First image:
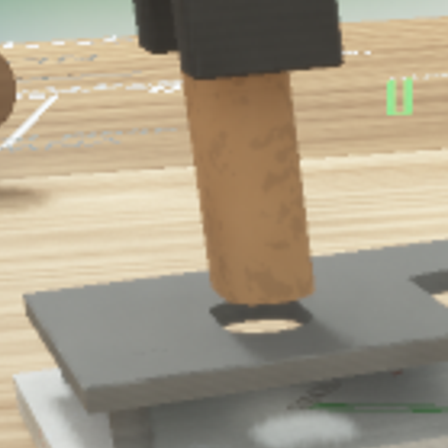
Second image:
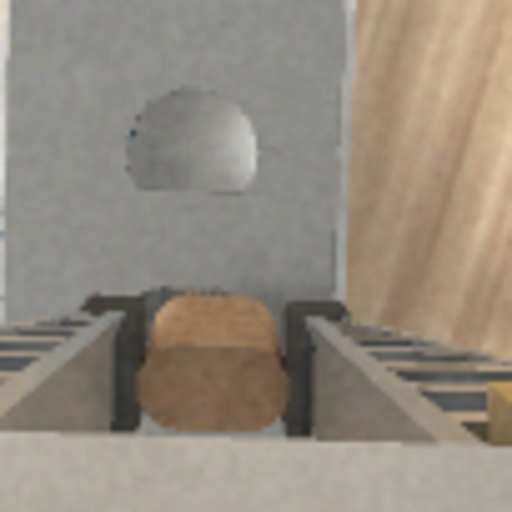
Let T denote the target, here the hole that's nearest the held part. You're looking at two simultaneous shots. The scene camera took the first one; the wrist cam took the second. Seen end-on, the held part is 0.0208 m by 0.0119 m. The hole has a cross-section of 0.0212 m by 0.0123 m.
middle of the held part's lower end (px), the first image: [262, 287]
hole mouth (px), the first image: [260, 314]
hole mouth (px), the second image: [187, 322]
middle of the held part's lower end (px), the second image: [214, 329]
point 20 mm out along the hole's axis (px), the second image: [184, 343]
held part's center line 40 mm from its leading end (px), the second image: [213, 378]
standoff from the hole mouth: 4.7 mm
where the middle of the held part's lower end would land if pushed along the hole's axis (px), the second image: [214, 324]
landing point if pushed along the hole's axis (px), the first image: [266, 321]

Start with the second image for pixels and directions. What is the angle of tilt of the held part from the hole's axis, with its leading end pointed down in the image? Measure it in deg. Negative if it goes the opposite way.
0

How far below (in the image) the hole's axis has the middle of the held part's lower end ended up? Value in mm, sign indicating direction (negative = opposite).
+0.4
